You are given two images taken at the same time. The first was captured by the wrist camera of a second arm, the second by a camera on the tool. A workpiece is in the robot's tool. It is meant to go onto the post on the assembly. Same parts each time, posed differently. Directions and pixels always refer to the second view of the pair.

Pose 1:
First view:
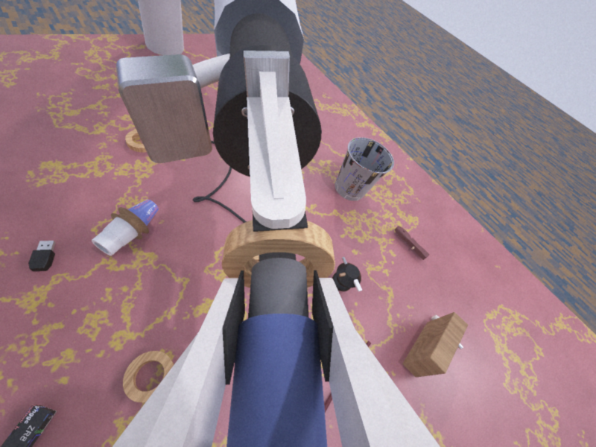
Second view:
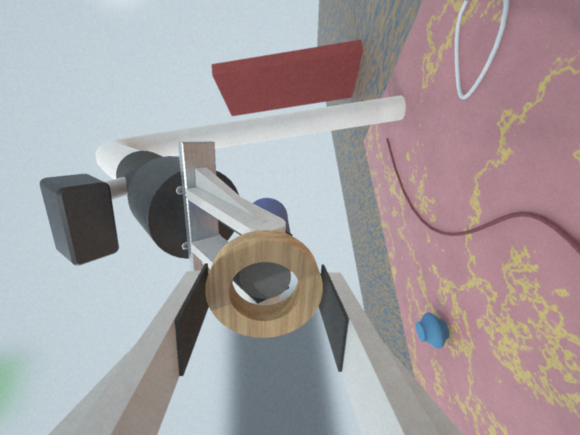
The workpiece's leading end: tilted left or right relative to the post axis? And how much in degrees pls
0°
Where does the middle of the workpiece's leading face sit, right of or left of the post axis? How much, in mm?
0.0 mm
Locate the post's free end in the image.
[265, 277]
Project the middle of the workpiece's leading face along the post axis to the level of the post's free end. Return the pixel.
[265, 277]
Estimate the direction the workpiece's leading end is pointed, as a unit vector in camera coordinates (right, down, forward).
[-0.07, -0.36, 0.93]

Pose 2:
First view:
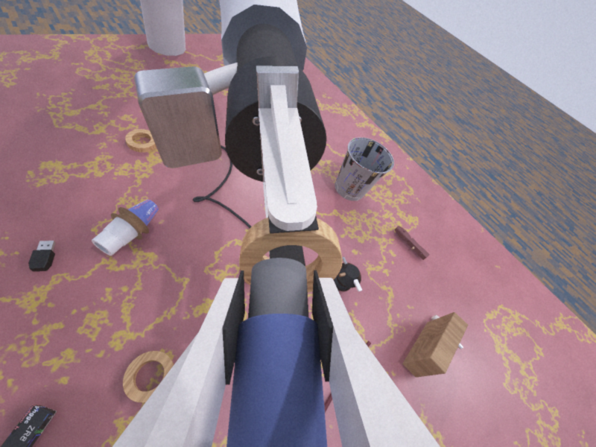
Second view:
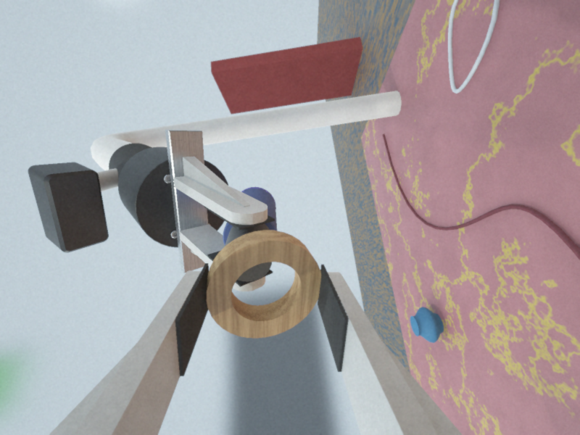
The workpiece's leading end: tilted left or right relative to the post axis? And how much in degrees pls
11° left
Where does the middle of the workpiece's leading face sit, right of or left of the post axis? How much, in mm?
6.9 mm right
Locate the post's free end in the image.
[246, 260]
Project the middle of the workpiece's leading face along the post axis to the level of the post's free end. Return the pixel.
[263, 270]
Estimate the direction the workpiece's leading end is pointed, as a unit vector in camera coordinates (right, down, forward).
[-0.26, -0.37, 0.89]

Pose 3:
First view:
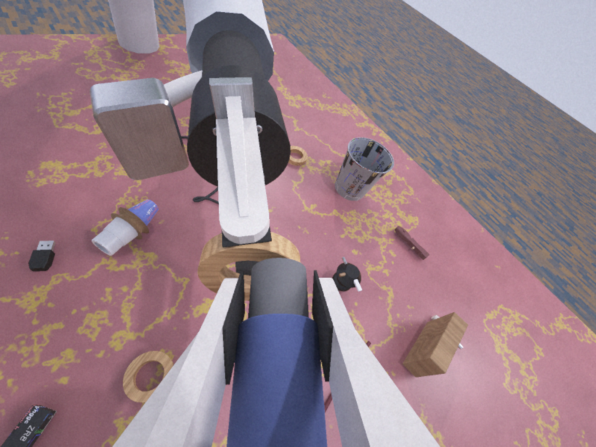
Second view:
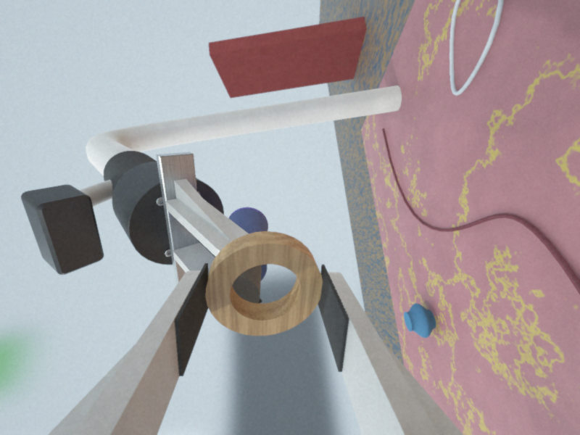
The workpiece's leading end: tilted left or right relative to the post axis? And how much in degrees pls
5° left
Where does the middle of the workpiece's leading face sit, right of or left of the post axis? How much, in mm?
10.4 mm right
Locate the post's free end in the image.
[235, 296]
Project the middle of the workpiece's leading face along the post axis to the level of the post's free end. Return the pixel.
[264, 273]
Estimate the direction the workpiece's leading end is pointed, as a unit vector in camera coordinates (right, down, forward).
[-0.16, -0.42, 0.89]

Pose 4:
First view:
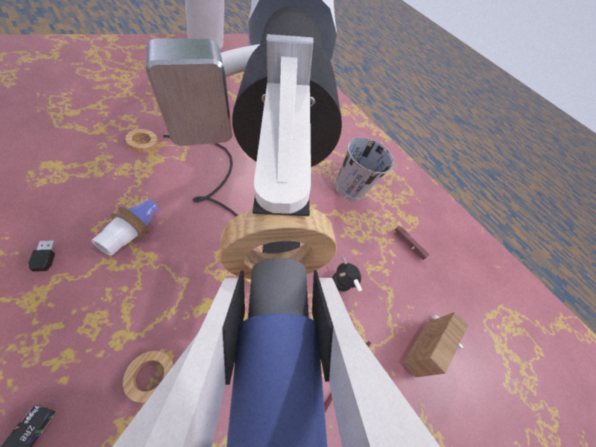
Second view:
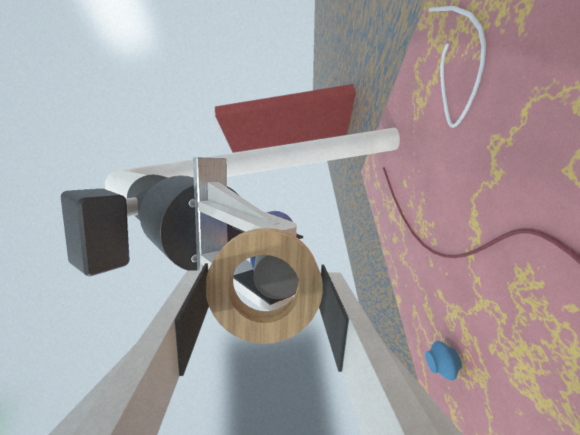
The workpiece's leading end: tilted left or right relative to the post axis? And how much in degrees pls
3° right
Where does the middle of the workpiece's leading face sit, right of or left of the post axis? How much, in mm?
4.8 mm left
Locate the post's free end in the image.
[278, 276]
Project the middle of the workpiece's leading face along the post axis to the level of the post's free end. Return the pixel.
[266, 277]
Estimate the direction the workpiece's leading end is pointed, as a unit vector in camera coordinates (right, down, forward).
[-0.02, -0.13, 0.99]
